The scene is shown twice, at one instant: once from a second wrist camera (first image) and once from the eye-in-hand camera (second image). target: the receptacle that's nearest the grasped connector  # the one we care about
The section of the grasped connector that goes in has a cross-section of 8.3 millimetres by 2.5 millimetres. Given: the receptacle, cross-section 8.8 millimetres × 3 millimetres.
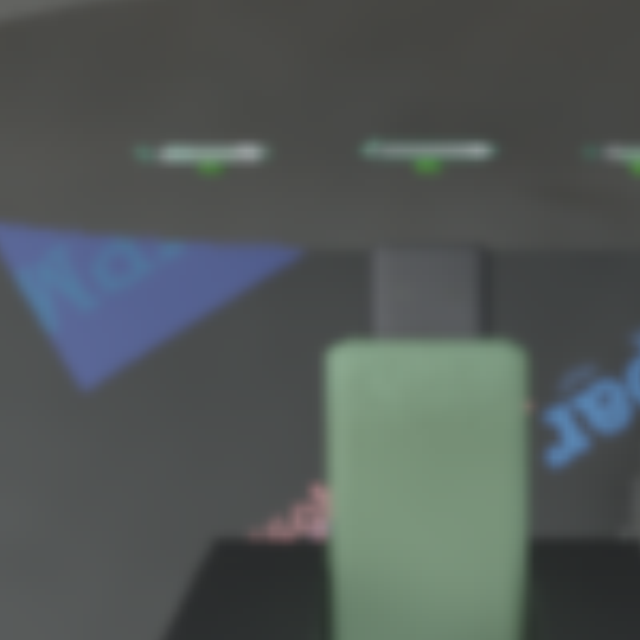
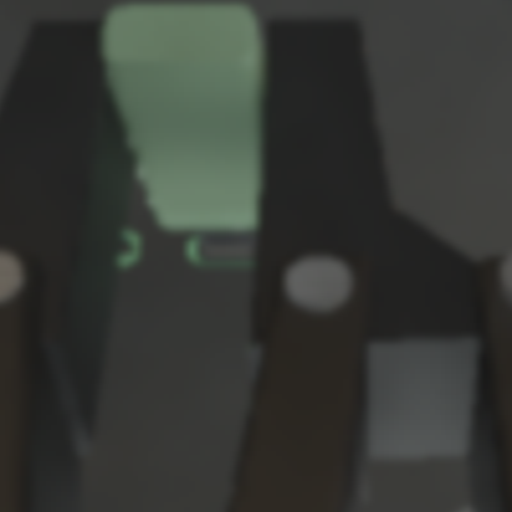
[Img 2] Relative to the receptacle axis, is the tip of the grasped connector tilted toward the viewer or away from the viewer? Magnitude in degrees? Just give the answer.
0.1 degrees toward

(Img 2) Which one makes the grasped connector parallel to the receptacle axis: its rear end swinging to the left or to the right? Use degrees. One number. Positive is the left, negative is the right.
0.0
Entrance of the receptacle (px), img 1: [428, 150]
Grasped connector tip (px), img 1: [428, 246]
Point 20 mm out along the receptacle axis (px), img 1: [428, 434]
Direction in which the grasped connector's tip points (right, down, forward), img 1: [0.00, -1.00, -0.10]
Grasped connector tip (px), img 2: [225, 228]
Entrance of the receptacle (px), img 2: [230, 249]
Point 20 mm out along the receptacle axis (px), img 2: [214, 182]
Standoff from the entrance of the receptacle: 6.9 mm
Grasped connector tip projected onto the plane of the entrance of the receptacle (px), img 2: [230, 249]
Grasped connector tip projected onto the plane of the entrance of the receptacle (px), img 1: [428, 149]

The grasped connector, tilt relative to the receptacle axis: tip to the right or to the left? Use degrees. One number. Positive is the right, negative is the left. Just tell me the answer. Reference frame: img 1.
0.0
